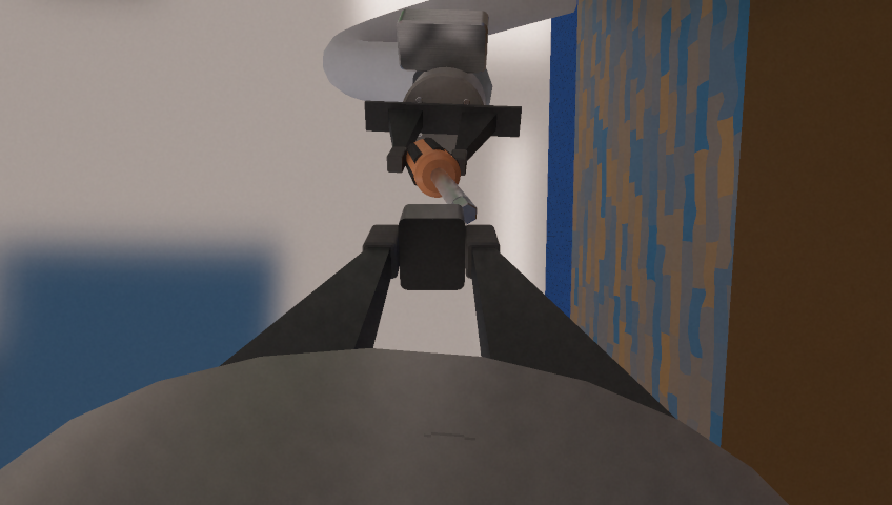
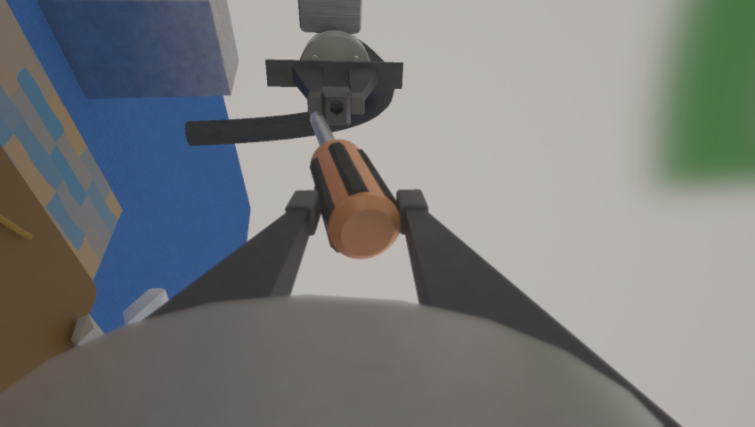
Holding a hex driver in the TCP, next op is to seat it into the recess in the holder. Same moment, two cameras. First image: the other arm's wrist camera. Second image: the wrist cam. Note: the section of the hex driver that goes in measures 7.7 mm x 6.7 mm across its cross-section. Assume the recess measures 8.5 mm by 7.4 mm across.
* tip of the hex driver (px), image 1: [467, 214]
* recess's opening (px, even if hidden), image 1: [433, 230]
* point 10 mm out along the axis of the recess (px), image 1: [434, 221]
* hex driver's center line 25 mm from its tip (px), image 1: [454, 197]
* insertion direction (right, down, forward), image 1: [0.00, 0.33, -0.94]
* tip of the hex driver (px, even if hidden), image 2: [316, 117]
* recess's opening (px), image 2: [336, 107]
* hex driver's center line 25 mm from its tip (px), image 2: [322, 131]
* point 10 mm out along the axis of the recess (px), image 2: [336, 112]
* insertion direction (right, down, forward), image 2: [-0.09, -0.47, 0.88]
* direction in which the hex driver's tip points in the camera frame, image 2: [-0.24, -0.46, 0.85]
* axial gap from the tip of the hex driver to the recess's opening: 20.7 mm
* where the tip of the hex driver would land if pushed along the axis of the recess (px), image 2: [317, 108]
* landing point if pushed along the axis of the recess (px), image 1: [470, 232]
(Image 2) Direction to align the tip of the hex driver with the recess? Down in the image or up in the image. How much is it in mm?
0.0 mm
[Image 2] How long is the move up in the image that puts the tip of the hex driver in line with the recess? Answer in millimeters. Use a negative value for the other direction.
0.0
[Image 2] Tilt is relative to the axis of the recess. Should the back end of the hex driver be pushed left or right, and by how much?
Left, 9°
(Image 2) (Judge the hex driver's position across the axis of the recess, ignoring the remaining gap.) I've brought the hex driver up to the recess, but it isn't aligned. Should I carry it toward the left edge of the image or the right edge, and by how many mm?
The right edge, 10.8 mm
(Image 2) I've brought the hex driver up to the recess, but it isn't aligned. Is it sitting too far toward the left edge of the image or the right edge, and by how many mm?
The left edge, 10.8 mm
